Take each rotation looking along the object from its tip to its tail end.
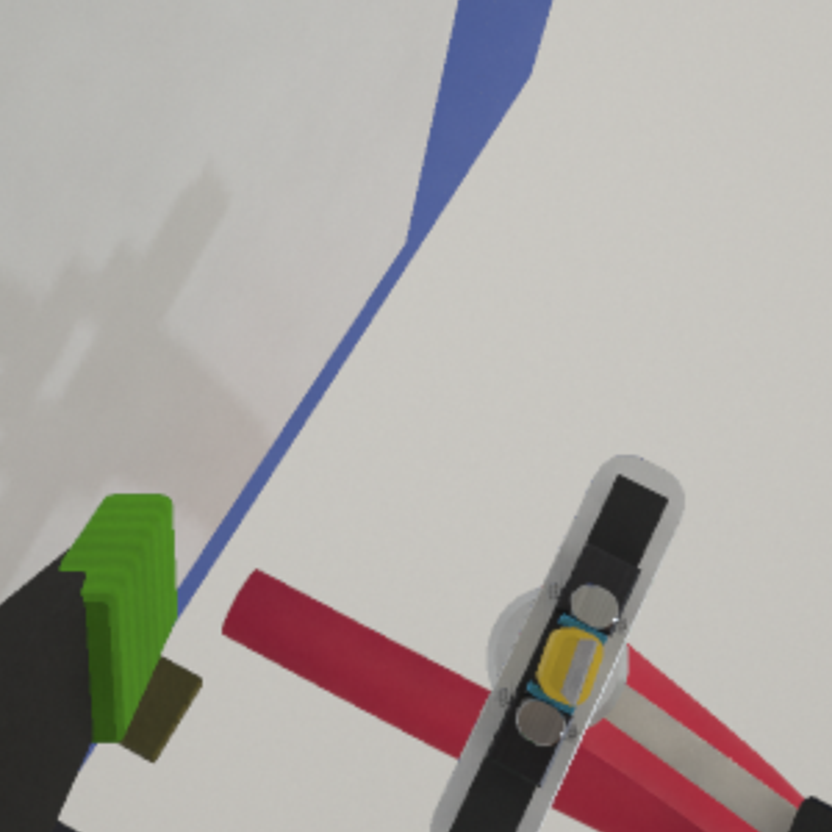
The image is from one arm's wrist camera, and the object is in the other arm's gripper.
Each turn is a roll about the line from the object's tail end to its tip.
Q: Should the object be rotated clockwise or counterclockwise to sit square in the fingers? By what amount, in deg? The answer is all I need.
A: 6° clockwise
